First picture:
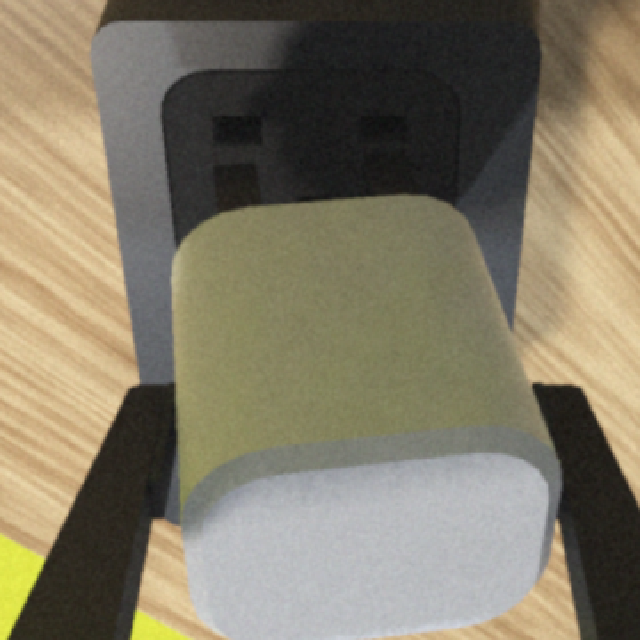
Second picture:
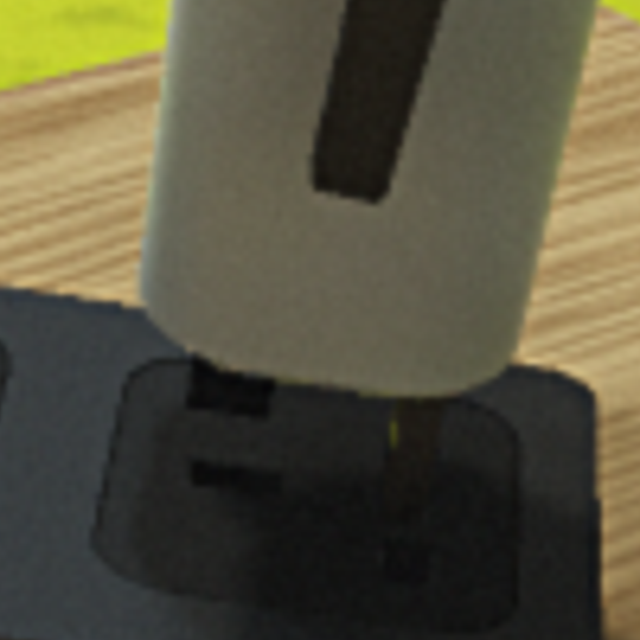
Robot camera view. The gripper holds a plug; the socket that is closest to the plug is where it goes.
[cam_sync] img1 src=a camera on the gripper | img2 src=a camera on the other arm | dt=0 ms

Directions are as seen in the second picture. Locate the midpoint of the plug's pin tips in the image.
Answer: [307, 416]
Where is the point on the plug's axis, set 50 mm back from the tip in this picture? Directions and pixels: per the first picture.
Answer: [358, 462]
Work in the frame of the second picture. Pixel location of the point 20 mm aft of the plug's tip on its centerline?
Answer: [338, 236]
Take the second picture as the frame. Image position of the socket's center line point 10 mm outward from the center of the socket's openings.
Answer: [330, 395]
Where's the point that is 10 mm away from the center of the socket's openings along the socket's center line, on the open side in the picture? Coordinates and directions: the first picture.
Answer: [310, 220]
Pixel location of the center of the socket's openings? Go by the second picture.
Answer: [314, 488]
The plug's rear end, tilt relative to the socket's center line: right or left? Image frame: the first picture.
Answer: right
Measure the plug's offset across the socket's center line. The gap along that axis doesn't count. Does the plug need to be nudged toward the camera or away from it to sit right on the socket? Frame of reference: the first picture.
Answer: Toward it
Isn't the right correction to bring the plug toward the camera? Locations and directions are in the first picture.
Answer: Yes
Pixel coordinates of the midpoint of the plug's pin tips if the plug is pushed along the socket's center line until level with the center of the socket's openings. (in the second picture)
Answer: [295, 484]
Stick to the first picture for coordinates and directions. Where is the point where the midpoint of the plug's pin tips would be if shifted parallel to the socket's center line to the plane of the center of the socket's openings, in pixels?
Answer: [312, 191]
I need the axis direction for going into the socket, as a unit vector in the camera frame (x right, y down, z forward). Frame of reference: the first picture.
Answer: [0.00, -0.61, 0.79]
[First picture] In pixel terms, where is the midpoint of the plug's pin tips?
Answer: [311, 219]
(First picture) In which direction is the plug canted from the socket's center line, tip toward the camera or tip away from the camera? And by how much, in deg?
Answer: away, 1°
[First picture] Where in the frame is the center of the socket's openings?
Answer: [312, 182]
